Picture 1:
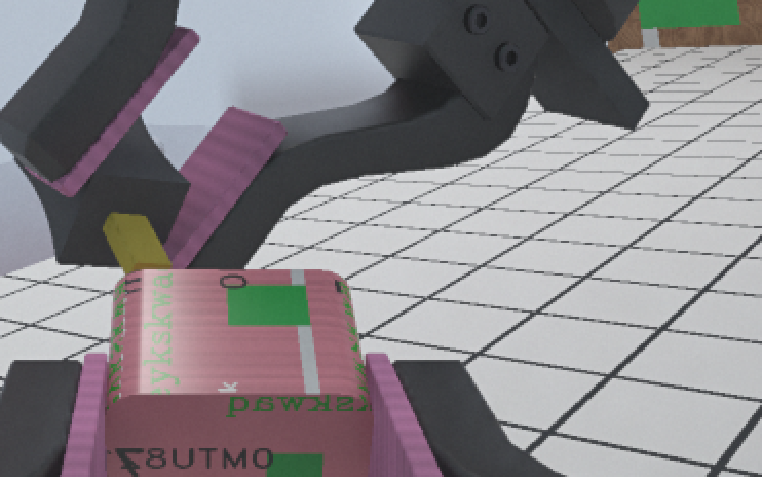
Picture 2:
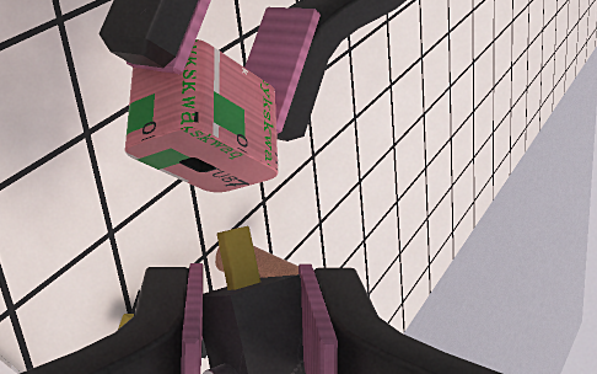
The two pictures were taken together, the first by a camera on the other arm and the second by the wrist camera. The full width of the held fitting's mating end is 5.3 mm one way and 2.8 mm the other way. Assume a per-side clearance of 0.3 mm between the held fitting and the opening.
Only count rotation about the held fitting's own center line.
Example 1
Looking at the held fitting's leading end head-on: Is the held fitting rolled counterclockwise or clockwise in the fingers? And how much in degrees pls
counterclockwise, 30 deg
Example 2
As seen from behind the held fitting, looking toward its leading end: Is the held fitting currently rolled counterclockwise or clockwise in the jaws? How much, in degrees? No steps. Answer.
clockwise, 30 deg
